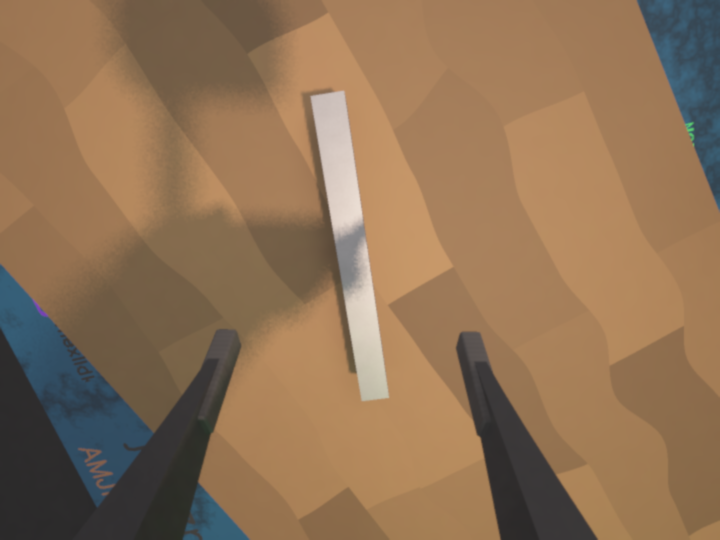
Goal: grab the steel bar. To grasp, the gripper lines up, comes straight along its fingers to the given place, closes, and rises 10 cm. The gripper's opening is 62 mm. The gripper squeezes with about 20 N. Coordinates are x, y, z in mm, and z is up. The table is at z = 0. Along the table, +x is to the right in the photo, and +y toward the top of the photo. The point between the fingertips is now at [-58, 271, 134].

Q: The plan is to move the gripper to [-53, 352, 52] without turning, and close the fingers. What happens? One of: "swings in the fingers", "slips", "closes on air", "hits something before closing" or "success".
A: closes on air

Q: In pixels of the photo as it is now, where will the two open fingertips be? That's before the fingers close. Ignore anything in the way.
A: [295, 92] and [434, 93]
